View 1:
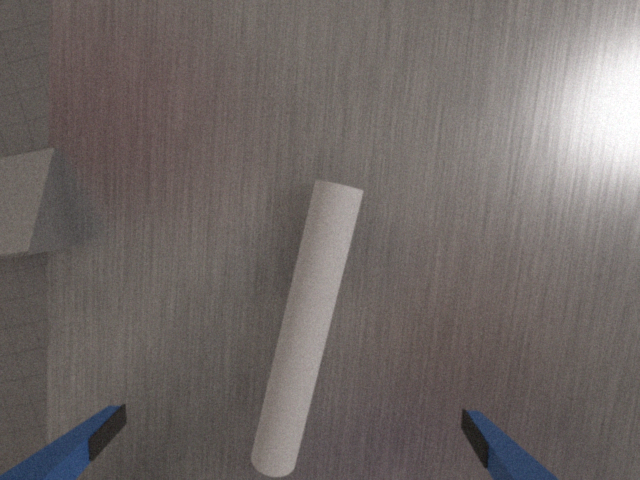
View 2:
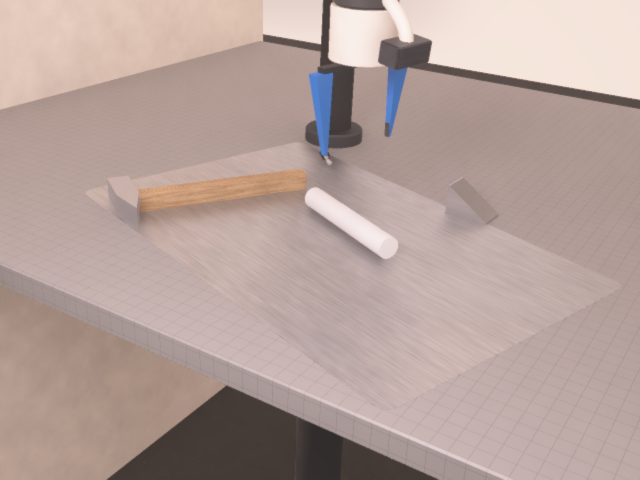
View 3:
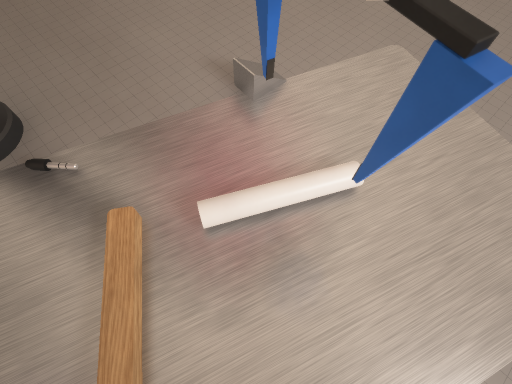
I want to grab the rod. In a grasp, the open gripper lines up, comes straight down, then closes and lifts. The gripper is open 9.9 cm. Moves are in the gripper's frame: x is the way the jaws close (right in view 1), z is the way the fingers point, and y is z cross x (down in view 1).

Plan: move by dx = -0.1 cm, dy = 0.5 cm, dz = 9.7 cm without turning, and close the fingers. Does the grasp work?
Yes
